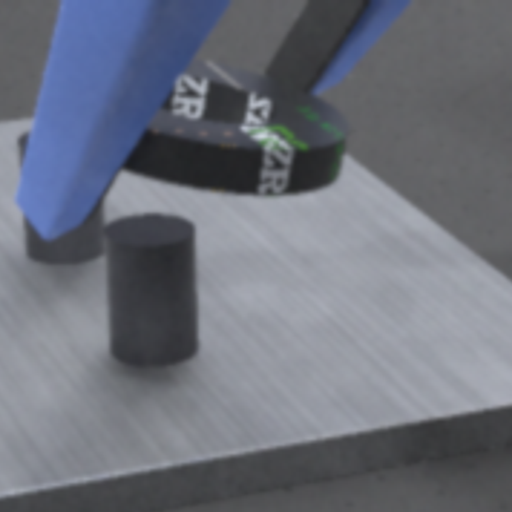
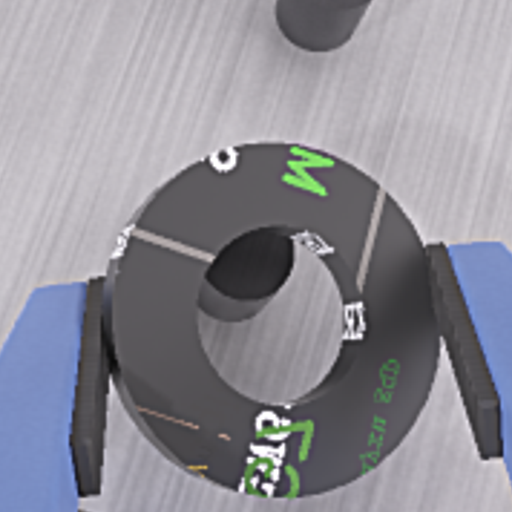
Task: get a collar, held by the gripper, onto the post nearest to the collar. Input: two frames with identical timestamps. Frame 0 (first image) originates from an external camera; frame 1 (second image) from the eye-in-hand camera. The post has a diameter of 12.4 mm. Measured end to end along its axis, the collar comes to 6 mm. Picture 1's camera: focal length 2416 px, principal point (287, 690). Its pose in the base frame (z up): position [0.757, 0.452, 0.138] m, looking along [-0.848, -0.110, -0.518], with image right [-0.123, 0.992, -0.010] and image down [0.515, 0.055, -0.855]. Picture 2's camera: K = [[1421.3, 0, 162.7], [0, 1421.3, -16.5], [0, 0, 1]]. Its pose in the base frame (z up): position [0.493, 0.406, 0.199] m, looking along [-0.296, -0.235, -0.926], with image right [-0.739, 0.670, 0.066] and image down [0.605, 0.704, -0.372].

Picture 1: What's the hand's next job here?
Swing the collar's back end 12 degrees left, pivoting on its bottom. Move the collar 6.4 mm left and 8.0 mm away from the camera. Then slide it straight on.
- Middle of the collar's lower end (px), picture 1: (195, 145)
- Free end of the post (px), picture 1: (149, 229)
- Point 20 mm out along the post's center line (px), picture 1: (143, 81)
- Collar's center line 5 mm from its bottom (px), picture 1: (202, 107)
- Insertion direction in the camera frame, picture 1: [0.01, 0.86, 0.52]
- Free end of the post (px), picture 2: (246, 251)
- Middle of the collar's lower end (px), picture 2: (264, 317)
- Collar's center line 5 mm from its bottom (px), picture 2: (278, 314)
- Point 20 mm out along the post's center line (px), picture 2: (267, 215)
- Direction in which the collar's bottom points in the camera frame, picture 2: [-0.24, 0.27, 0.93]
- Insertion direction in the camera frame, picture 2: [-0.07, 0.37, 0.93]
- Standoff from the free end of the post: 14.0 mm
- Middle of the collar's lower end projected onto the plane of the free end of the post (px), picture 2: (249, 335)
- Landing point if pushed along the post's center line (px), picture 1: (198, 249)
